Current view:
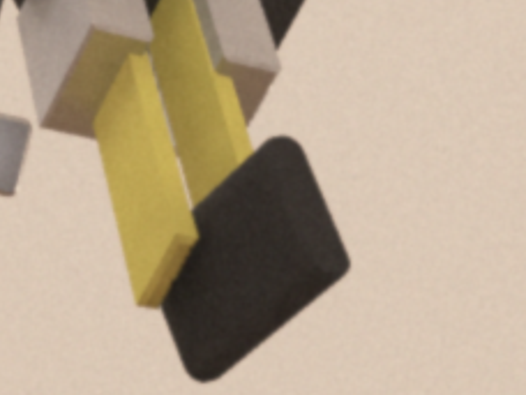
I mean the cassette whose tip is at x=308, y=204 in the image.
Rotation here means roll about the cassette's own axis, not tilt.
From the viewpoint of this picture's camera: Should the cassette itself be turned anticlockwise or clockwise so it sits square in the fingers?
Clockwise
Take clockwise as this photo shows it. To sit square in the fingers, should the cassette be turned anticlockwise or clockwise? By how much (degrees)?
Clockwise, 22°
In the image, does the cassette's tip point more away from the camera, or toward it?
Toward
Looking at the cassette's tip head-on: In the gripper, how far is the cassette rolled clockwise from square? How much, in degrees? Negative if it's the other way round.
-22
